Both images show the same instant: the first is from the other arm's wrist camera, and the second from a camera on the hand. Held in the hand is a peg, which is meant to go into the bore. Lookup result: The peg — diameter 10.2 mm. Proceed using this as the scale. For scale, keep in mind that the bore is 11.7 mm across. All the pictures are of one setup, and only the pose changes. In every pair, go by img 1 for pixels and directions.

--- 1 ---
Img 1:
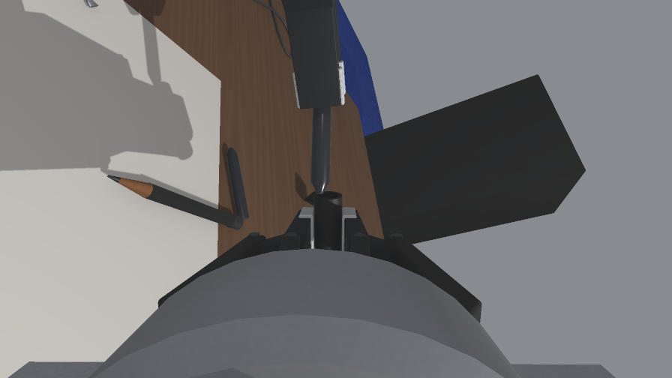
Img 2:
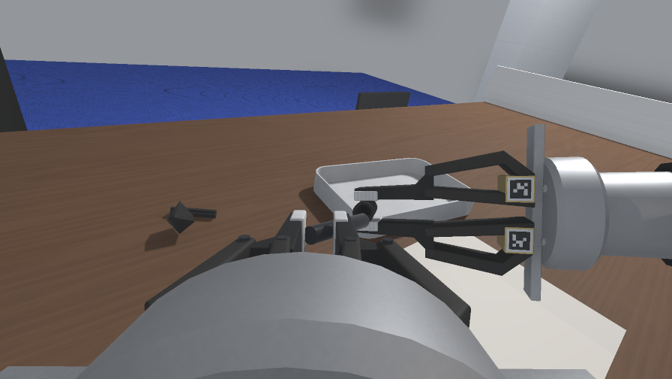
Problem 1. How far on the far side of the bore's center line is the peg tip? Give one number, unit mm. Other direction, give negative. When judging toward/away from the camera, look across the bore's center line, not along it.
-2.9
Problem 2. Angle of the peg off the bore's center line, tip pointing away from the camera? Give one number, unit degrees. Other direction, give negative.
-23
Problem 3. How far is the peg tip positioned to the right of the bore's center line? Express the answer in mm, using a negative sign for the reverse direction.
-4.4
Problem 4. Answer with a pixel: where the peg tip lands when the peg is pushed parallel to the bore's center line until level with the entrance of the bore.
[319, 196]

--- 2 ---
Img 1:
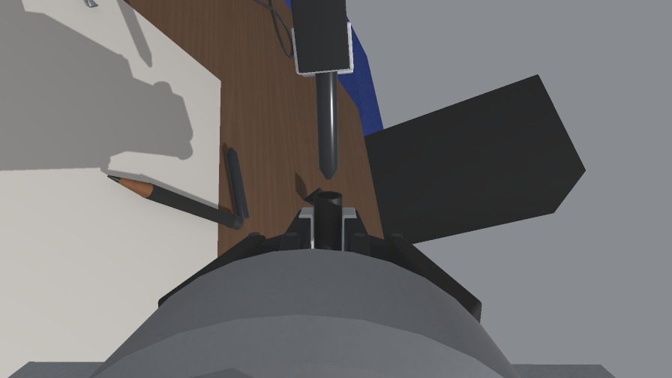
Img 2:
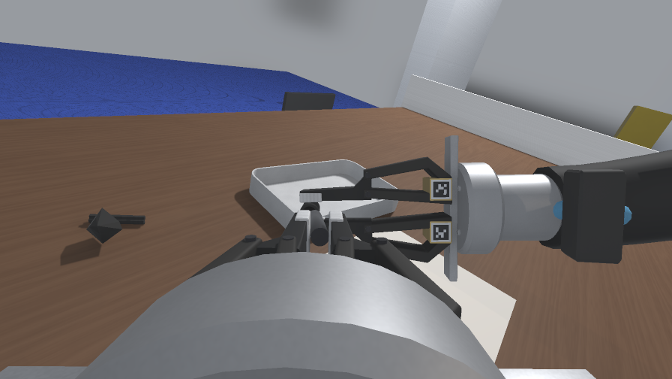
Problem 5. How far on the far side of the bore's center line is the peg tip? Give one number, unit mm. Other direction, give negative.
-4.4
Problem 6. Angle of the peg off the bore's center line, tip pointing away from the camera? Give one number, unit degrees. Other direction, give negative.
5
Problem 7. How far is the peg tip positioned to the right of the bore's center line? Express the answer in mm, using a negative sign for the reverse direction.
0.3
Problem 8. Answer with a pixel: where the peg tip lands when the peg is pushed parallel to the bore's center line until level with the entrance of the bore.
[328, 197]

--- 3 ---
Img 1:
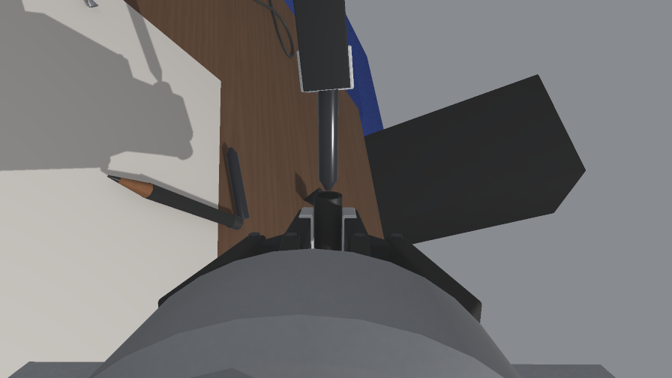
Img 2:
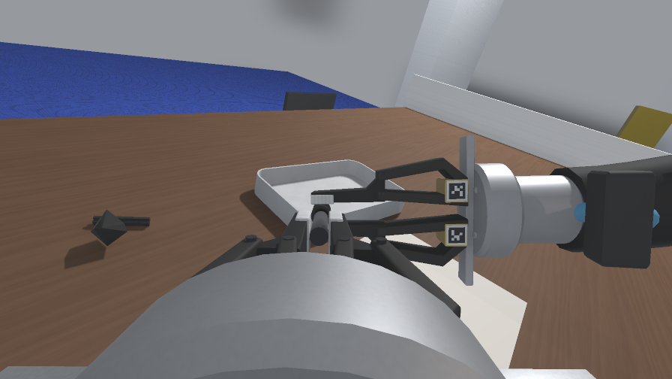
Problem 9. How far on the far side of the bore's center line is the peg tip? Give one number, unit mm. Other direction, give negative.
0.0
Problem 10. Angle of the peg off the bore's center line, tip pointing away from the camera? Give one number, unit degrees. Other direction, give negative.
0
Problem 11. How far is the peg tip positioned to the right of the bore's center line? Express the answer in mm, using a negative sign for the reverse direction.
0.0
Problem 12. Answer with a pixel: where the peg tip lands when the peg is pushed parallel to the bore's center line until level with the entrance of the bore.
[328, 195]

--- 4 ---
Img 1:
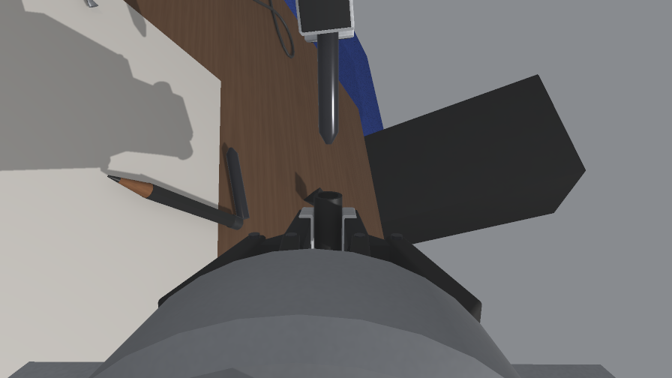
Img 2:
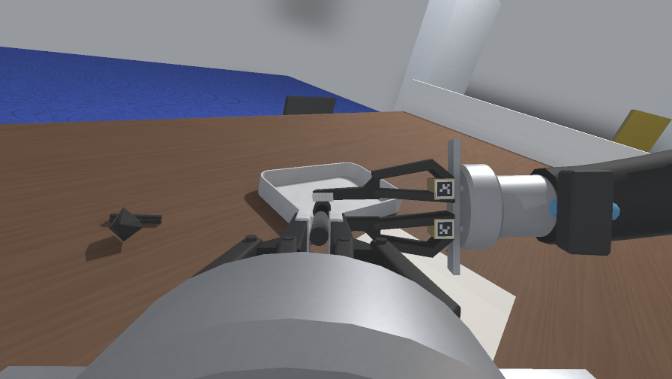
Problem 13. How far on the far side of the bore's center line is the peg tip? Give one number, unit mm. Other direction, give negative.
0.2
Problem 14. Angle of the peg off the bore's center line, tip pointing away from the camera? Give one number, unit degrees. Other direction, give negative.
0
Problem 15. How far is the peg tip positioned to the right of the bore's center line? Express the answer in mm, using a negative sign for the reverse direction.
0.3
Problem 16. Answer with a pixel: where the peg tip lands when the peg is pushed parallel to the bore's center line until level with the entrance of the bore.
[328, 195]

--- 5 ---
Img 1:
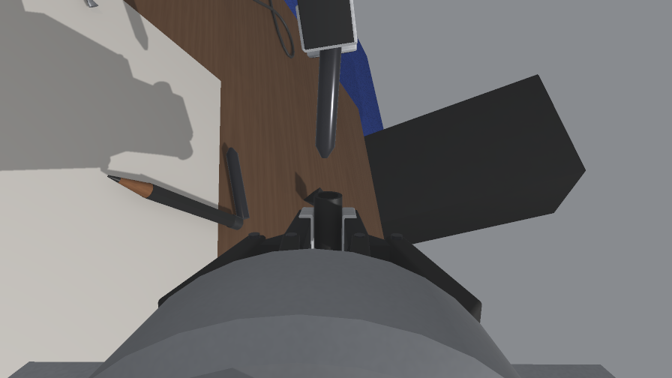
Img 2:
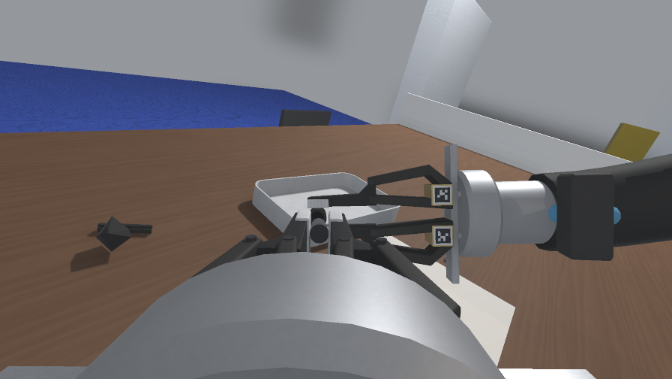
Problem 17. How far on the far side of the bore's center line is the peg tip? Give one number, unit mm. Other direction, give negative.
-1.3
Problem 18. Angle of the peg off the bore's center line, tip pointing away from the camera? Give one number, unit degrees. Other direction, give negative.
1
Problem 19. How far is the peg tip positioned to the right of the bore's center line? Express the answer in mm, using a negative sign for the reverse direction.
-2.0
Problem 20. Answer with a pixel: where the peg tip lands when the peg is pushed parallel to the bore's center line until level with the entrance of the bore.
[324, 195]
